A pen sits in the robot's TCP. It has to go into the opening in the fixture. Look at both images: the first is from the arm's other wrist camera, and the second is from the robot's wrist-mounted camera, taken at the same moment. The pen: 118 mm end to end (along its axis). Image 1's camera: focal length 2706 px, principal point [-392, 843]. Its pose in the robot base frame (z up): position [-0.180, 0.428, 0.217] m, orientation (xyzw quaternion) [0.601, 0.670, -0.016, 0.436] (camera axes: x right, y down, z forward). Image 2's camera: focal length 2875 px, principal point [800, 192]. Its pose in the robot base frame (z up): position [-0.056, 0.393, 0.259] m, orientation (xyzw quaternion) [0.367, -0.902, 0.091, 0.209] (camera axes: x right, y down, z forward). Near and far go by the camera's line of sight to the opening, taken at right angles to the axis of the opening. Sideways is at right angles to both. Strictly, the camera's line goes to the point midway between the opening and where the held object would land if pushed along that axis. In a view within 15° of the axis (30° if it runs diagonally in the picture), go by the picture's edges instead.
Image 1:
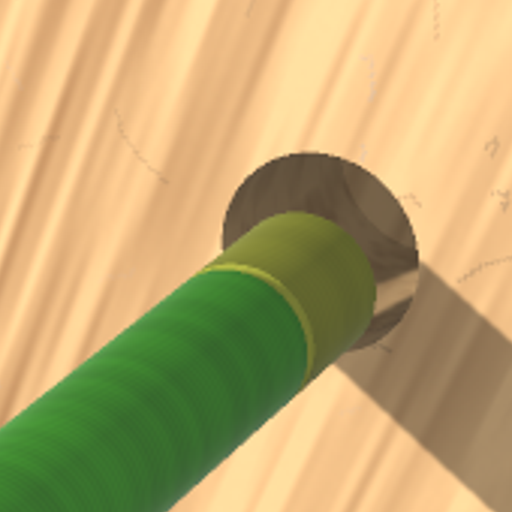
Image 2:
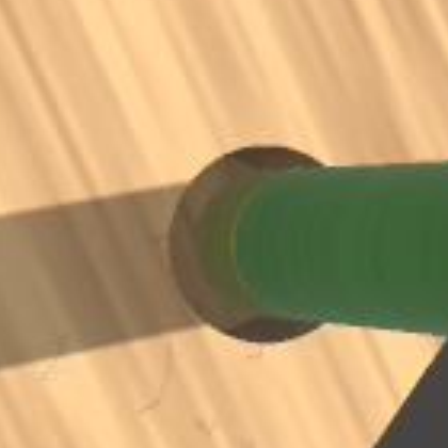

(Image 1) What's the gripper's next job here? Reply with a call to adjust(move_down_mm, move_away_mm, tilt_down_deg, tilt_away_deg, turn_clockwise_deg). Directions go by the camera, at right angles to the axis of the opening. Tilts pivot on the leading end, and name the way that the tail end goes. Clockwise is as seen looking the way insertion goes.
adjust(-1.0, -0.2, 0, 0, 0)
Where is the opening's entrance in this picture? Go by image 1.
[318, 254]
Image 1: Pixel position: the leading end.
[309, 281]
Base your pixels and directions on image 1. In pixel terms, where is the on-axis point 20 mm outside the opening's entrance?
[186, 364]
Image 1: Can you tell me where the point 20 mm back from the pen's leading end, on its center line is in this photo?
[176, 392]
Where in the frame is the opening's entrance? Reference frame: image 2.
[267, 244]
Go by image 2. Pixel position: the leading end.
[263, 242]
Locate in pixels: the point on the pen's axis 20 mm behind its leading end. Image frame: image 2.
[344, 245]
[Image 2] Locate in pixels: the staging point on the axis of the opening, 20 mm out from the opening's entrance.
[346, 245]
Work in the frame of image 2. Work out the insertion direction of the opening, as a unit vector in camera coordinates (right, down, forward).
[-0.44, 0.01, 0.90]
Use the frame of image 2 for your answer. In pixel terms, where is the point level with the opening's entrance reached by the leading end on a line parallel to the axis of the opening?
[253, 242]
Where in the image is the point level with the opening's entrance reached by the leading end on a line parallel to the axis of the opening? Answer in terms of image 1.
[325, 267]
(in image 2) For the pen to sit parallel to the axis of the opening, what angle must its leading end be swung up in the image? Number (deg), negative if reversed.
0
